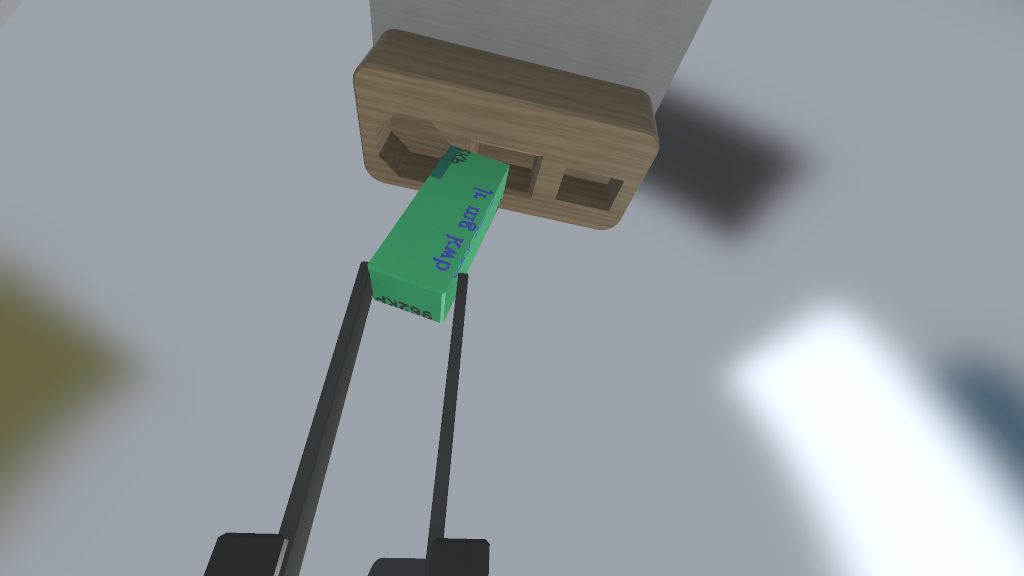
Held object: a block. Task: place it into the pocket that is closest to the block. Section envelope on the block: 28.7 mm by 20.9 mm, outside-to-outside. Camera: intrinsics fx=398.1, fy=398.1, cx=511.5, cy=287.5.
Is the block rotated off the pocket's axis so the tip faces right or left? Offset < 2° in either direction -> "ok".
Right

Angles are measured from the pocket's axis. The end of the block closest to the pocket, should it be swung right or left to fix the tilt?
It should be swung left.

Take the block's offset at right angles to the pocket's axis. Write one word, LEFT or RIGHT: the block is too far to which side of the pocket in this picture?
LEFT

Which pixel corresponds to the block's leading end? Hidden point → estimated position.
(478, 172)

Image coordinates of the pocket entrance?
(502, 170)

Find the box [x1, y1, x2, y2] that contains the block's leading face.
[451, 146, 507, 196]

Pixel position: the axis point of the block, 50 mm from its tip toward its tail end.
(438, 241)

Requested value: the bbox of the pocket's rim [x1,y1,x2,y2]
[470, 144, 538, 195]

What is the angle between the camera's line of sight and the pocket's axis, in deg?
37°

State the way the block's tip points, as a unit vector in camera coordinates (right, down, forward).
[0.28, -0.75, 0.61]

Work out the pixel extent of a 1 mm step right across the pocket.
2.1

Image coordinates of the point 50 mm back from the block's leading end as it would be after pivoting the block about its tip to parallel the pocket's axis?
(458, 247)

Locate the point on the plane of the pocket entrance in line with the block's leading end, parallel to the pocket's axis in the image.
(479, 169)

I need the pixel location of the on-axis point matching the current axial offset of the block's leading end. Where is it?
(502, 174)
